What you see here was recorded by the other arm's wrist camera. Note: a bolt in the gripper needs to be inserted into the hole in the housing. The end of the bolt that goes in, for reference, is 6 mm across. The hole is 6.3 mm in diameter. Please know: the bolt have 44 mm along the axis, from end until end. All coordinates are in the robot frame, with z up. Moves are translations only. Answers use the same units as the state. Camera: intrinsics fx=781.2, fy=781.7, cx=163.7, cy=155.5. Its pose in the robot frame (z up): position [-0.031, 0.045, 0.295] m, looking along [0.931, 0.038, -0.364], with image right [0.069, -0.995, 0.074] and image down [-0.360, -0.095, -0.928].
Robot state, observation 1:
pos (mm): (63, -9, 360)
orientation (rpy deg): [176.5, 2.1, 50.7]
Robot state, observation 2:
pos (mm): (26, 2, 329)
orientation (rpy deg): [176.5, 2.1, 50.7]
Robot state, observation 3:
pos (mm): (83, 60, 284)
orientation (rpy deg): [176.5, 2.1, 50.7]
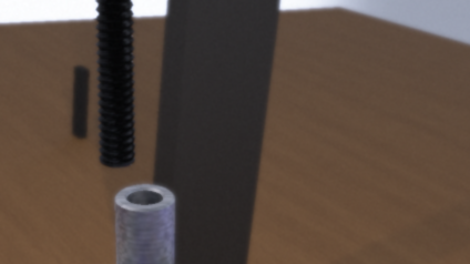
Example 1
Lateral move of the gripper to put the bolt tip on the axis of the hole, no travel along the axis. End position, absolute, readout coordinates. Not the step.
(91, 56, 284)
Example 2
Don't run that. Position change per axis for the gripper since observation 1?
(20, 69, -76)
